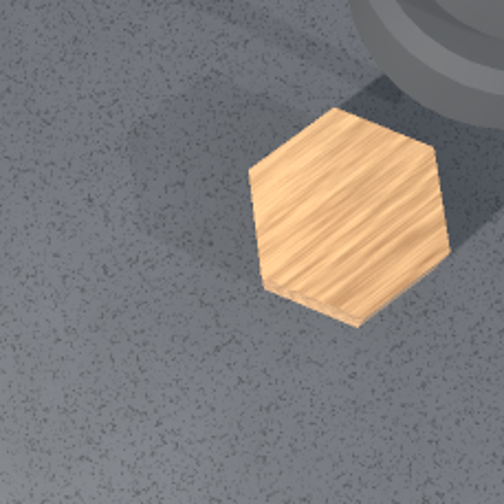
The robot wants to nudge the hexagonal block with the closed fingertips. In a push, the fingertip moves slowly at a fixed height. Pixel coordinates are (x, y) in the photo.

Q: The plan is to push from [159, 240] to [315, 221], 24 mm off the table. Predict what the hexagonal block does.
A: It slides along with almost no turn.
